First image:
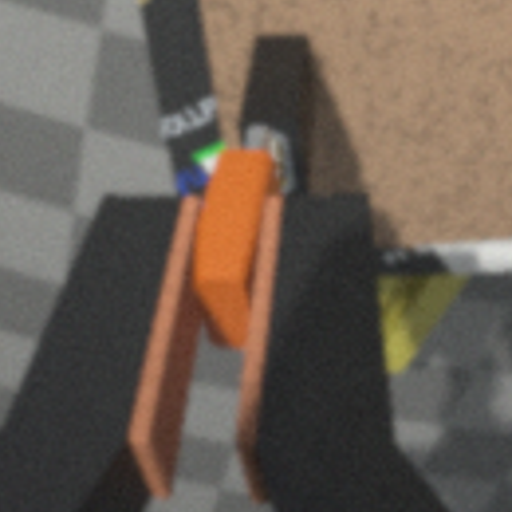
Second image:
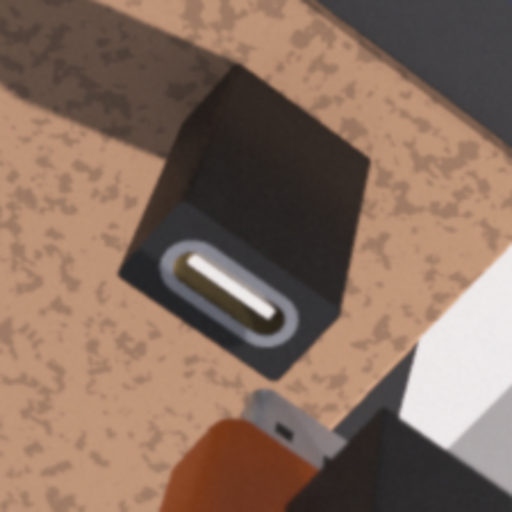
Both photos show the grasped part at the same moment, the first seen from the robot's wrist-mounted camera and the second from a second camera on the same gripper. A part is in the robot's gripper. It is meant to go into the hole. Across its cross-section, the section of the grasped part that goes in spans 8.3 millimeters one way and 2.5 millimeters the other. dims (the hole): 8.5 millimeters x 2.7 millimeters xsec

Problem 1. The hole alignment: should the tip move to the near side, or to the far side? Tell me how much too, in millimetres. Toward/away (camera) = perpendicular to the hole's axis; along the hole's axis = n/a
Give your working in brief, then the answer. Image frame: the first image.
The first image: tip at (263, 152), hole at (273, 163)
The second image: tip at (301, 429), hole at (229, 293)
Let g be the gap along the axis, d the offset away from the first image's camera, and s the offset to the right in the first image
s ≈ -1.3 mm
In the first image it looks -1.1 mm out along the axis: 0.64 g + 0.77 d + 0.01 s = -1.1
In the second image it looks 6.7 mm out along the axis: 0.58 g - 0.47 d + 0.67 s = 6.7
Solving: g = 7.1 mm, d = -7.3 mm
Final answer: 7.3 mm to the far side
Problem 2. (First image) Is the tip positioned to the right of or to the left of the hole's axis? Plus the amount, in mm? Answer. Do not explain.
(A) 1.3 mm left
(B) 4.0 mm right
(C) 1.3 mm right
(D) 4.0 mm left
A
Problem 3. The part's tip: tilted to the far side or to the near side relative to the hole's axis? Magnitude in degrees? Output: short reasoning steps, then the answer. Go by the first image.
Tip at (263, 152)
20 mm back along its center line: (233, 281)
If it were straight, that would be at (244, 278)
The difference has a component of 4.6 px to the far side
At about 6.87 px/mm, that's 4.6 / 6.87 = 0.7 mm
Its back end leans asin(0.7 / 20) = 2° that way, so its tip points to the near side
Final answer: 2 deg to the near side
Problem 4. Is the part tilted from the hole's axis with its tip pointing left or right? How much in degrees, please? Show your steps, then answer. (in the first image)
Tip at (263, 152)
20 mm back along its center line: (233, 281)
If it were straight, that would be at (244, 278)
The difference has a component of 10.4 px left
At about 10.47 px/mm, that's 10.4 / 10.47 = 1.0 mm
Its back end leans asin(1.0 / 20) = 3° that way, so its tip points right
Final answer: 3 deg right
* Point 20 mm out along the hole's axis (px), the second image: (162, 507)
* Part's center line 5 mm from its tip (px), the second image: (291, 480)
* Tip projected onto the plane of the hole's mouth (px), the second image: (316, 359)
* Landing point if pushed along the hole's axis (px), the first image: (268, 115)
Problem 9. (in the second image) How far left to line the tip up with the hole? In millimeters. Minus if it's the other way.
+6.6
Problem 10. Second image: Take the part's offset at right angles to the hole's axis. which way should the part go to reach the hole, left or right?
left
